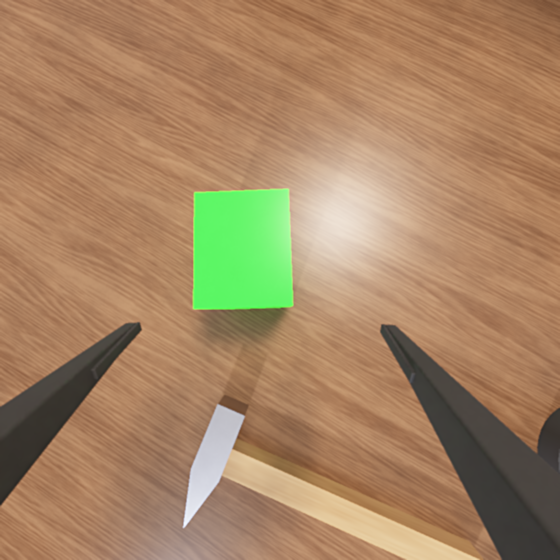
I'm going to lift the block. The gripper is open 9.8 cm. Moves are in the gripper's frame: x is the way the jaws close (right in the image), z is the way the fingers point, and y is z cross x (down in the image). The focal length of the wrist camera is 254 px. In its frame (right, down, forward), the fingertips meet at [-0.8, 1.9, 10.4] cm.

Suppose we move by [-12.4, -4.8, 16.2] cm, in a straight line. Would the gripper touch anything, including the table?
Yes

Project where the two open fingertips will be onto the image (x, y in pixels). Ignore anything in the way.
[89, 183] and [193, 183]

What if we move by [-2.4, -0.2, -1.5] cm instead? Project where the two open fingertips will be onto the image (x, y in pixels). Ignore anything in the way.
[53, 342] and [327, 345]

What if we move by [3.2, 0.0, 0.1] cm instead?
[220, 325] and [460, 327]

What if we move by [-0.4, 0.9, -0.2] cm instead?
[133, 346] and [368, 348]

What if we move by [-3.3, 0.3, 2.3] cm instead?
[100, 304] and [295, 305]
